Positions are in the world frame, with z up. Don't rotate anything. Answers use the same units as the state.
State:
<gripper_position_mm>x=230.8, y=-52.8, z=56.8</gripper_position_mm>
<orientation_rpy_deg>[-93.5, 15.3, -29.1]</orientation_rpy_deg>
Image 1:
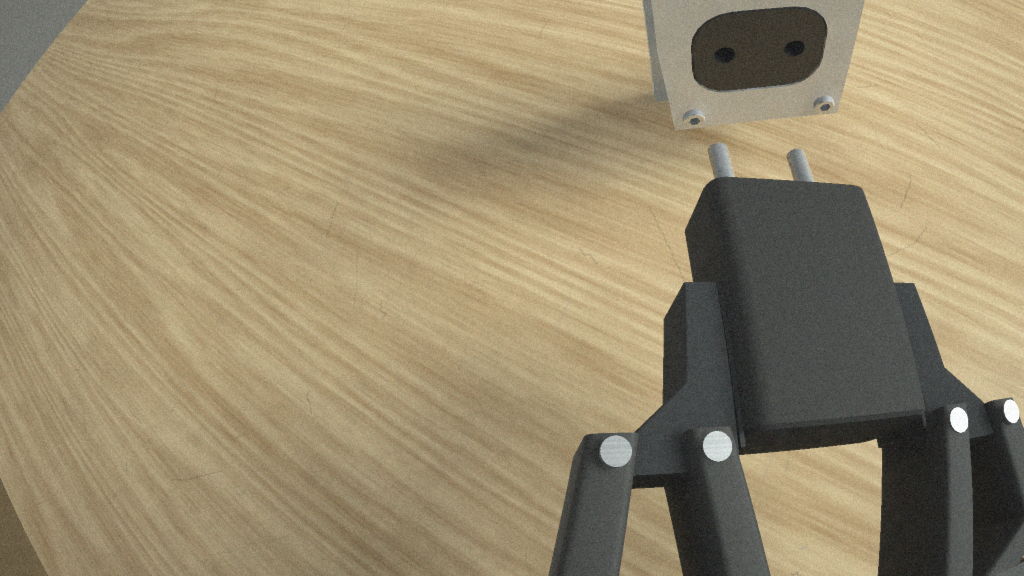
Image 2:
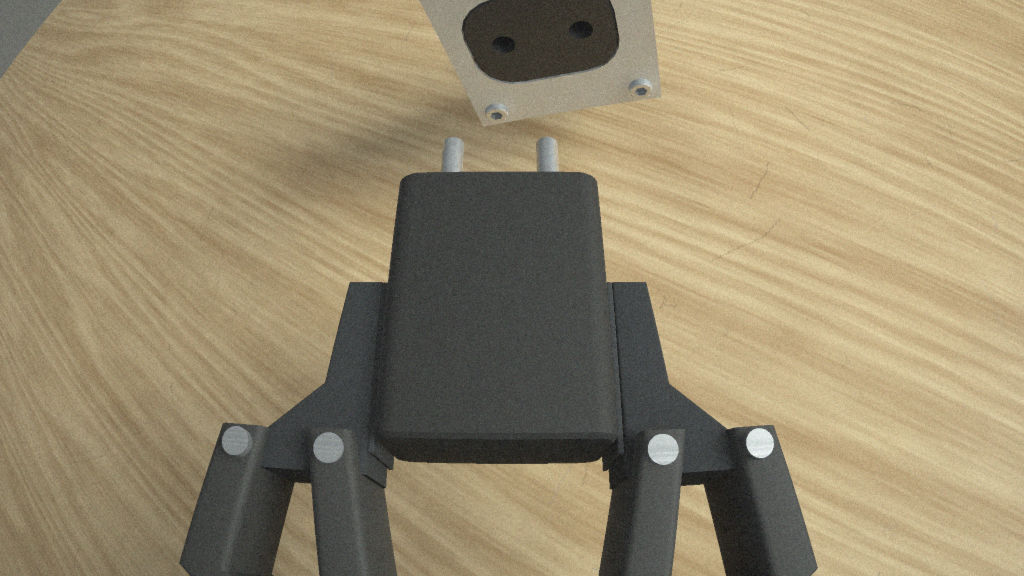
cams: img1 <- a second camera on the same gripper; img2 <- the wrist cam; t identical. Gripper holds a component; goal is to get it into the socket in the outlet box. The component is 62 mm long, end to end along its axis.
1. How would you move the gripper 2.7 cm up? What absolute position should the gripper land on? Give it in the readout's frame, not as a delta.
x=230.8, y=-52.8, z=83.8

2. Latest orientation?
[-93.5, 15.3, -29.1]
